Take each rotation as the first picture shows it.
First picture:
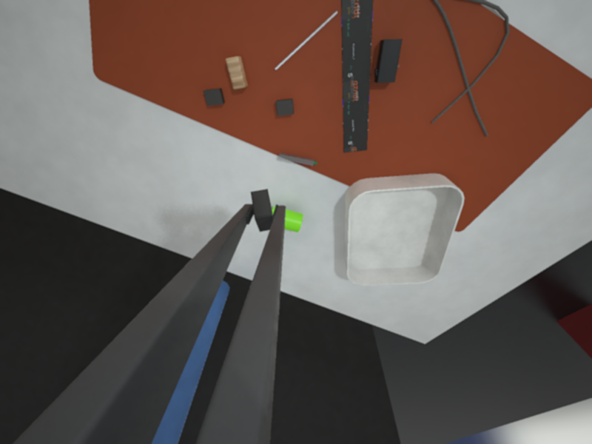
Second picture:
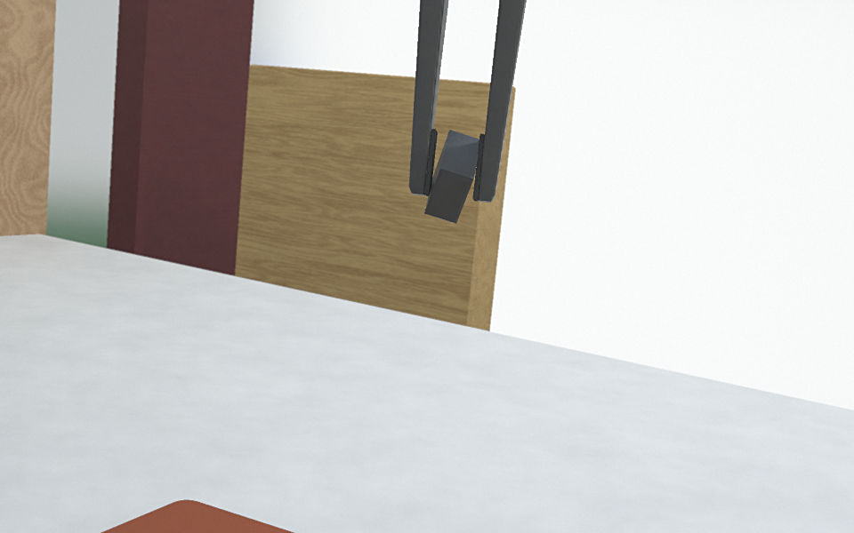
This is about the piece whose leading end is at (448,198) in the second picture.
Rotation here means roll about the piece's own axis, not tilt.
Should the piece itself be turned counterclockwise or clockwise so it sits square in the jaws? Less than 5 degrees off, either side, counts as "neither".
clockwise
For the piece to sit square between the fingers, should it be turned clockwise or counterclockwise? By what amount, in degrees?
clockwise, 14.4 degrees
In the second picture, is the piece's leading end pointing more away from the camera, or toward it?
toward
